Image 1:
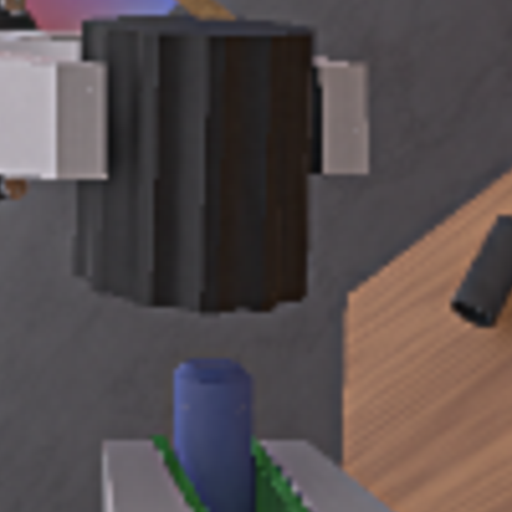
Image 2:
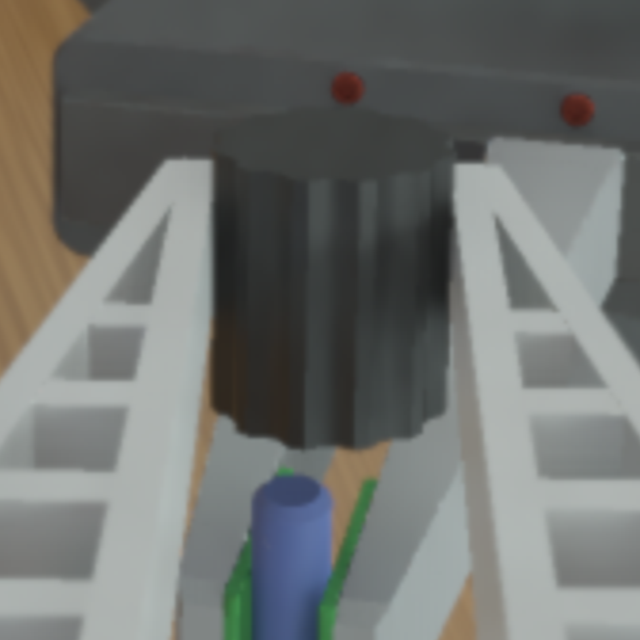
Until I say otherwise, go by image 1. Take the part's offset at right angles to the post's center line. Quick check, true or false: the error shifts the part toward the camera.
True

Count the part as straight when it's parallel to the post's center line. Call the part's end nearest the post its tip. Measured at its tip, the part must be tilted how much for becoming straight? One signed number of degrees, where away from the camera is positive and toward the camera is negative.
-6°

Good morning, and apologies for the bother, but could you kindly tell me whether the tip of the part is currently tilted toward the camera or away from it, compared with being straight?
Away

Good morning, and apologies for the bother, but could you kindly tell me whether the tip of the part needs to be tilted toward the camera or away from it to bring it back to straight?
Toward

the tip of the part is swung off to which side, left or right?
left

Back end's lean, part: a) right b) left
a

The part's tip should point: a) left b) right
b

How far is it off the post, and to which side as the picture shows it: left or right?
2.0 mm to the left

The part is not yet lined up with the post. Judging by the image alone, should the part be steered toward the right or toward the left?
Toward the right

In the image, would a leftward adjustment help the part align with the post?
No
